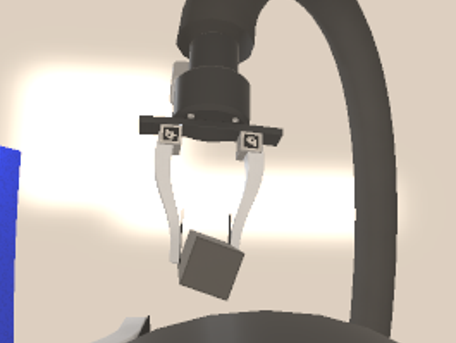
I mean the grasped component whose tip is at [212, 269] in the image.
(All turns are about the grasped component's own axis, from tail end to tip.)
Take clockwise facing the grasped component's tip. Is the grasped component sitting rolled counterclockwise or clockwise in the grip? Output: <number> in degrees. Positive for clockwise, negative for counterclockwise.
15
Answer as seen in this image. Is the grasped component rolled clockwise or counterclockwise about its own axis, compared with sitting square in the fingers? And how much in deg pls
15° clockwise
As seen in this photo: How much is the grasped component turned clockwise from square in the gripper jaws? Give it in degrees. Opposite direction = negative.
15
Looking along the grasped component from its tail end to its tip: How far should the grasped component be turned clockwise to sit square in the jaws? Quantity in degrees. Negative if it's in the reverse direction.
15
